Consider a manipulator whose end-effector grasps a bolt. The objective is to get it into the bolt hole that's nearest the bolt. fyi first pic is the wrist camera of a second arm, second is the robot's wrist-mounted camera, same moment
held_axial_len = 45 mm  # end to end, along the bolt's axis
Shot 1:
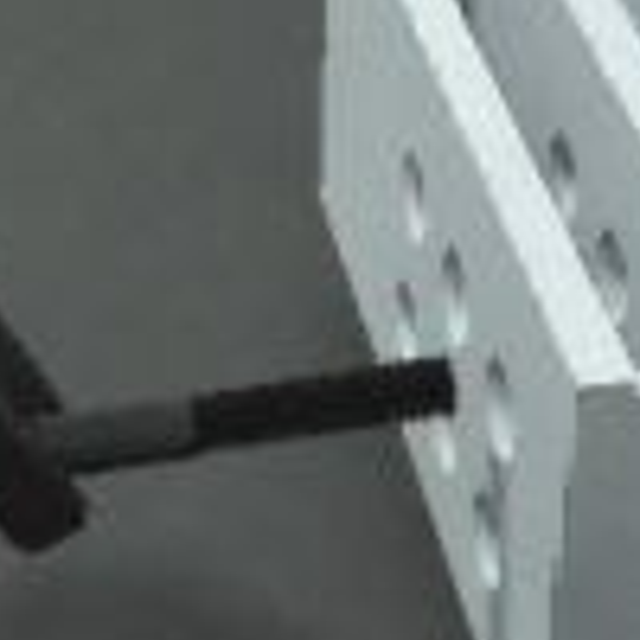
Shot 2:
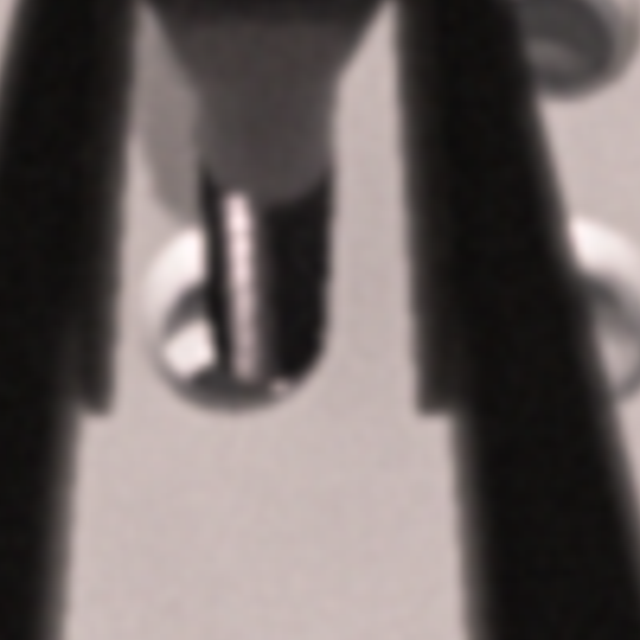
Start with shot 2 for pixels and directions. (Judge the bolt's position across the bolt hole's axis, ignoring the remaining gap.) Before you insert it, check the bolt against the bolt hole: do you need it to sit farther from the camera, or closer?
Farther
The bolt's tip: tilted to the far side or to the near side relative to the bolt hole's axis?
near side
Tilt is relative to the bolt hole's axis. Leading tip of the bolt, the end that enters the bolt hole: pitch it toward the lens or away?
Away
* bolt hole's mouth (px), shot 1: x=499, y=408
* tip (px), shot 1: x=450, y=384
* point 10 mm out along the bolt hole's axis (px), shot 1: x=388, y=421
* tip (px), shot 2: x=268, y=332
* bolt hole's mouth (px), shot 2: x=233, y=315
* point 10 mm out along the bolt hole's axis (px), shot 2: x=231, y=251
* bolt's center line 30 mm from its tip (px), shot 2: x=266, y=68
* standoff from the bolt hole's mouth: 4 mm
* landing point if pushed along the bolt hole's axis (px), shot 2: x=267, y=357
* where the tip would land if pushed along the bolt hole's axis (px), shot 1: x=496, y=378
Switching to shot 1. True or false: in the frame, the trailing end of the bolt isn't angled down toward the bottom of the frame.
False
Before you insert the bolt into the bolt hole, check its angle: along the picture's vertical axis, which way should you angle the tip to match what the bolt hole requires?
Down
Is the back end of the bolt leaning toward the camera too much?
No
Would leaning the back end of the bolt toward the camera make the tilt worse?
No
